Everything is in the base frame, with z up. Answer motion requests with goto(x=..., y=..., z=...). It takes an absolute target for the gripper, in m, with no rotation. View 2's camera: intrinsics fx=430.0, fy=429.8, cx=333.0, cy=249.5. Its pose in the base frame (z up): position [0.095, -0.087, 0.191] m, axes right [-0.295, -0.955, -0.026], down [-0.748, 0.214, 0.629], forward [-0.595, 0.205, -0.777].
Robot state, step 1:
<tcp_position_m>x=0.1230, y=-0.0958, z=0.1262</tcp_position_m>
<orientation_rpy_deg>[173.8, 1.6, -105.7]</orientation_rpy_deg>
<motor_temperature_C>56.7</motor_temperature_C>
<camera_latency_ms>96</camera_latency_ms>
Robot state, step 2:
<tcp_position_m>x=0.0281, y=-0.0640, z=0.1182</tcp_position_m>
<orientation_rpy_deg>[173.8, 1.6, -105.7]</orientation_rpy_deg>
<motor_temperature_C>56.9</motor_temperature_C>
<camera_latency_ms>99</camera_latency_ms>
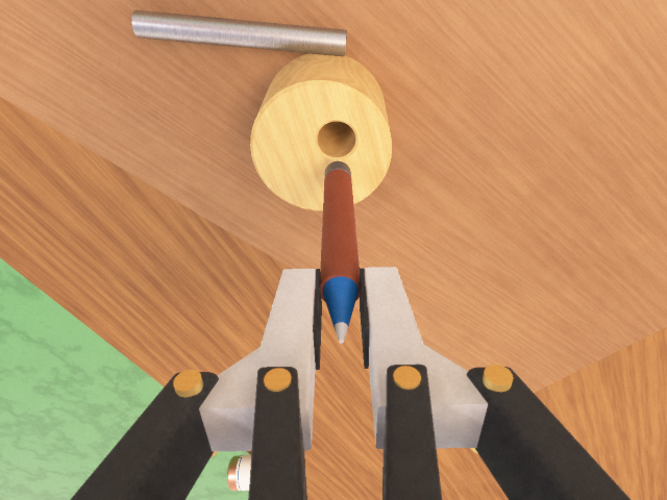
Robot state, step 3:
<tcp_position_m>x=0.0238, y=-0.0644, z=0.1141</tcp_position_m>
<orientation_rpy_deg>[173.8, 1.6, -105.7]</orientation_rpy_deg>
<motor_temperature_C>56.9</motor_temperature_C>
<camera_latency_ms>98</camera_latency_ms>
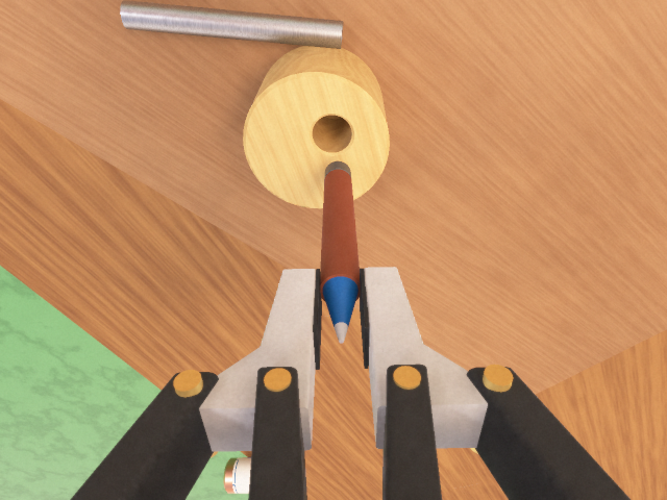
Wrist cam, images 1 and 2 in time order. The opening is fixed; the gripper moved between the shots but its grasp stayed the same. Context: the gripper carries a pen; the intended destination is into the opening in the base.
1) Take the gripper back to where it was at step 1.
goto(x=0.1230, y=-0.0958, z=0.1262)
